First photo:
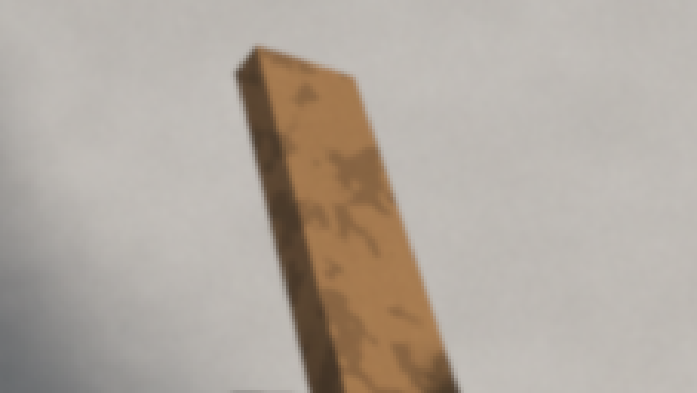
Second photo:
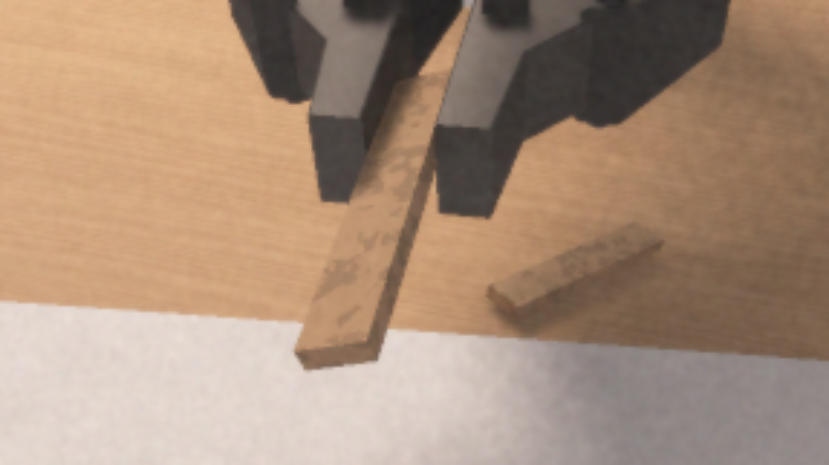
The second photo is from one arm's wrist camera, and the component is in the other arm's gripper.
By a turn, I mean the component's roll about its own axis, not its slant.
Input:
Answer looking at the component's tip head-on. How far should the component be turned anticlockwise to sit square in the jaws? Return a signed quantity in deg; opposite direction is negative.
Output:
-21

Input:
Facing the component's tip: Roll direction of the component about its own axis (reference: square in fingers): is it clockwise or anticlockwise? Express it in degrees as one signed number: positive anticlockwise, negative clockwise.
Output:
21

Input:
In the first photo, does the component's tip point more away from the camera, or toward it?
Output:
away

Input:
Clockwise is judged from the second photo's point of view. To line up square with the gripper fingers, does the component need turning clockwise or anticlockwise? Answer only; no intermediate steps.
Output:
clockwise
